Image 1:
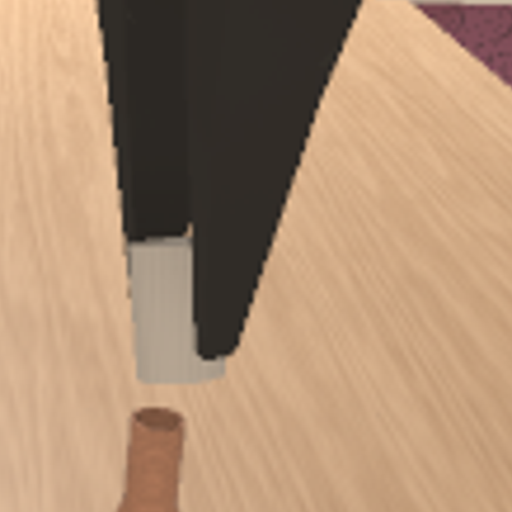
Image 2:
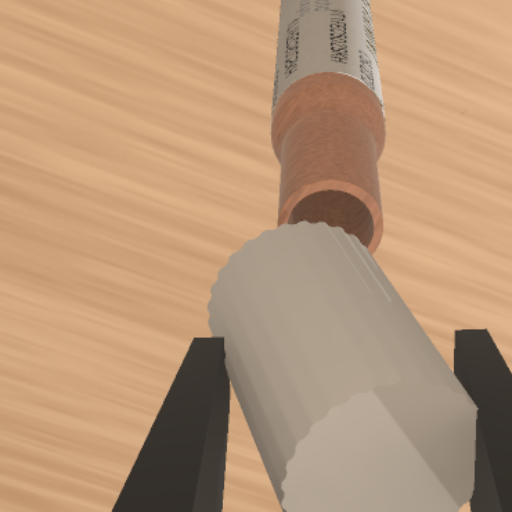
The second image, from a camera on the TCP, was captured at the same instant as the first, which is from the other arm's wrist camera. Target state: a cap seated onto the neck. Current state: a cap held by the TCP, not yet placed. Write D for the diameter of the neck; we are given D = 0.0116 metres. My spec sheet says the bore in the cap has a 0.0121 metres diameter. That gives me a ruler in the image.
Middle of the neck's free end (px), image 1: [158, 419]
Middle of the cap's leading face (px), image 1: [180, 375]
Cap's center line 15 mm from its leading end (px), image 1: [176, 302]
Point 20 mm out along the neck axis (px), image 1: [167, 330]
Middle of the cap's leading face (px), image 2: [294, 300]
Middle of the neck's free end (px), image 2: [330, 228]
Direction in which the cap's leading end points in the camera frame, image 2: [-0.29, -0.43, 0.86]
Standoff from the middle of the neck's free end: 11 mm
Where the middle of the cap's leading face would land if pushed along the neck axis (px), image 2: [296, 243]
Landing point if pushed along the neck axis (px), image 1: [175, 425]
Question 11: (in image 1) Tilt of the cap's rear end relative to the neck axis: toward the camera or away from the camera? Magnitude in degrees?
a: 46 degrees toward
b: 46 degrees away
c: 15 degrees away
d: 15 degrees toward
c
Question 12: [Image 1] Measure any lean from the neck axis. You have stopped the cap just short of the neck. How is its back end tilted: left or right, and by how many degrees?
Left, 9°
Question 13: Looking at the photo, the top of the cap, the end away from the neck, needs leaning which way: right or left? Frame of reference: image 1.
right
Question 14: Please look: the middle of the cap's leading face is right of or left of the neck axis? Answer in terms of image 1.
Right
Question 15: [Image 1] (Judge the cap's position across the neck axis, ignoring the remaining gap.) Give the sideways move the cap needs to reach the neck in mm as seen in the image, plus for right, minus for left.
-4 mm
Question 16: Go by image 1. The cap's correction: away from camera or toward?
Away from the camera.
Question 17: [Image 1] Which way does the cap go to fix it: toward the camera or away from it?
Away from the camera, 2 mm.
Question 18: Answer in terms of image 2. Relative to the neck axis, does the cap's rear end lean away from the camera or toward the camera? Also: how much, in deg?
0 degrees
